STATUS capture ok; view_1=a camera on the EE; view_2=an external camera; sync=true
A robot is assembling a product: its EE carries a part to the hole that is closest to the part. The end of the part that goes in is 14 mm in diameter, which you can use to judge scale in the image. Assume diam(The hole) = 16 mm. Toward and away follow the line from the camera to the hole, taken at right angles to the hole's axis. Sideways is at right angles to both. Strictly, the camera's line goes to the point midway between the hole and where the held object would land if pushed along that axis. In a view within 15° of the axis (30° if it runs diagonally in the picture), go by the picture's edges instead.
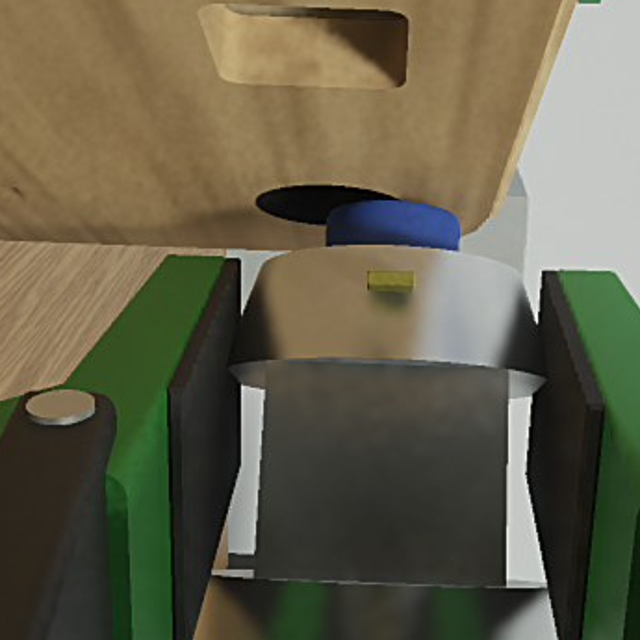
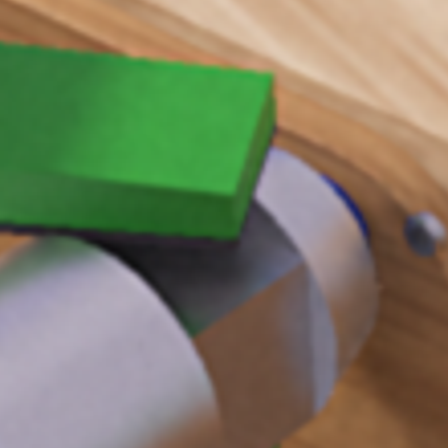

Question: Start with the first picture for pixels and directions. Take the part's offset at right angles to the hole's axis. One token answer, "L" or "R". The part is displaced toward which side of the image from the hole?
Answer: R
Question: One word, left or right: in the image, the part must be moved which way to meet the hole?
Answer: left
